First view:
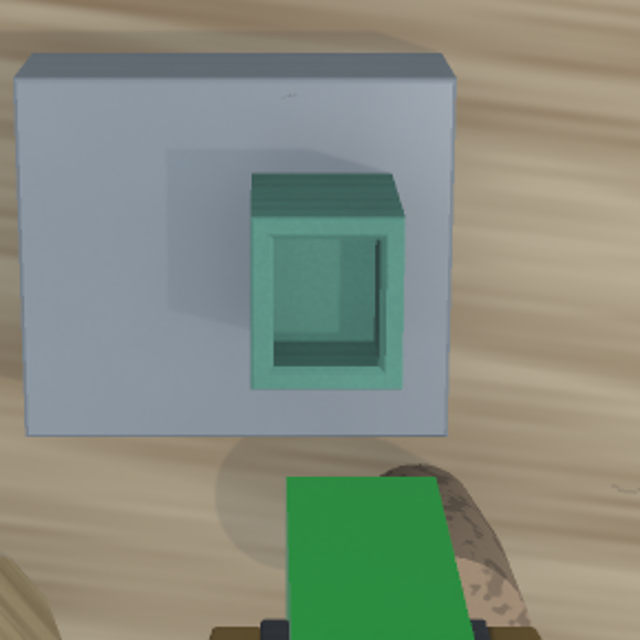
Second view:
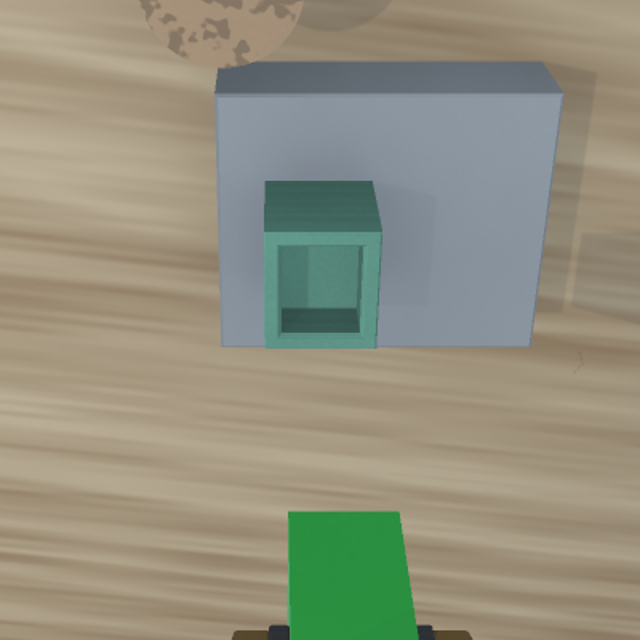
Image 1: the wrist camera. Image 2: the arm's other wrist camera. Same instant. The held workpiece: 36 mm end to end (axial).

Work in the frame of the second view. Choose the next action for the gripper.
It's lined up and straight, so slide it straight in.
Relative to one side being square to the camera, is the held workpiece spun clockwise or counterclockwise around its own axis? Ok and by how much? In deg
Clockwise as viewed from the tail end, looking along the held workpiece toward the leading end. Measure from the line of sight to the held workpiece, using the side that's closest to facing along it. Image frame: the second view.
Clockwise, 5°
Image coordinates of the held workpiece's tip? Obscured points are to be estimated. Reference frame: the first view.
[359, 560]
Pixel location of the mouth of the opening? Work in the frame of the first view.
[327, 305]
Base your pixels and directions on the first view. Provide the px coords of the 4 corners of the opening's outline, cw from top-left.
[274, 241], [381, 241], [379, 368], [273, 368]
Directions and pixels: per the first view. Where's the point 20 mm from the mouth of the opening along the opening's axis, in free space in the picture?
[333, 360]
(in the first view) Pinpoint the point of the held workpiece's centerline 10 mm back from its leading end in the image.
[366, 618]
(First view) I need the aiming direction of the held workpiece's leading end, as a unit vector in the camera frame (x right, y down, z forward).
[0.00, -0.19, 0.98]
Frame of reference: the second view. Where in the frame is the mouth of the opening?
[321, 293]
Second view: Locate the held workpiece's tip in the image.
[341, 560]
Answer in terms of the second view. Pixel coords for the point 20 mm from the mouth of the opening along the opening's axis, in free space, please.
[326, 351]
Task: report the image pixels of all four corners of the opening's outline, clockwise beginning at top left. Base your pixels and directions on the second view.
[282, 248], [363, 248], [360, 335], [281, 335]
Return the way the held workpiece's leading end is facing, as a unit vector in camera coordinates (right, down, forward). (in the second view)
[0.00, -0.45, 0.89]
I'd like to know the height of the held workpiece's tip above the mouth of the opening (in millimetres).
70 mm
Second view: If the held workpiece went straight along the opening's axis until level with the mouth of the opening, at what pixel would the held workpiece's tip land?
[320, 294]
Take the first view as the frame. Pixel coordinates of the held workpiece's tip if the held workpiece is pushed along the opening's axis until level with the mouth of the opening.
[329, 303]
